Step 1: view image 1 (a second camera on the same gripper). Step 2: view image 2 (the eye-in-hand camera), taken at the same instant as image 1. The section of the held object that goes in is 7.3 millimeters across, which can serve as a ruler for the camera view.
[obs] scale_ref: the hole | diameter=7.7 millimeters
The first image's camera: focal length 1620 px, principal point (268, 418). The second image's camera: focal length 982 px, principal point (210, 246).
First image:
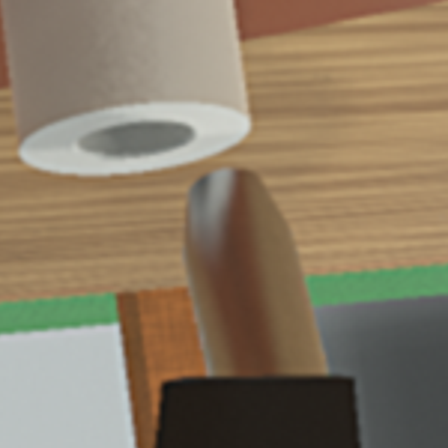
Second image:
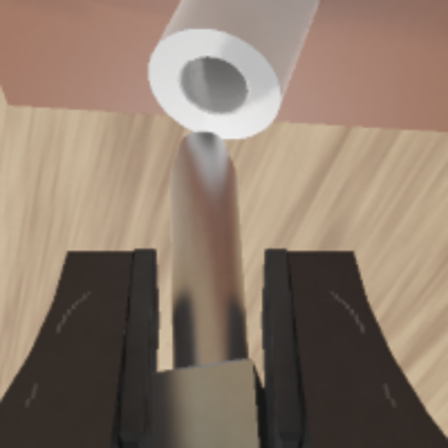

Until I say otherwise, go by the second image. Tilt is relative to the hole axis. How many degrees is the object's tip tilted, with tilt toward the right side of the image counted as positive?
-19°
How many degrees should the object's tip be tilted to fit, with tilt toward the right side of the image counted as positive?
19°
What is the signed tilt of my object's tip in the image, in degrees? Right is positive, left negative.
-19°
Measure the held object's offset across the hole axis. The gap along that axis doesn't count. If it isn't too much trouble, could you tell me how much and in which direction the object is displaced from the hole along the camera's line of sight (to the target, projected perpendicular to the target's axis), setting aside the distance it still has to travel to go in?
5 mm away from the camera
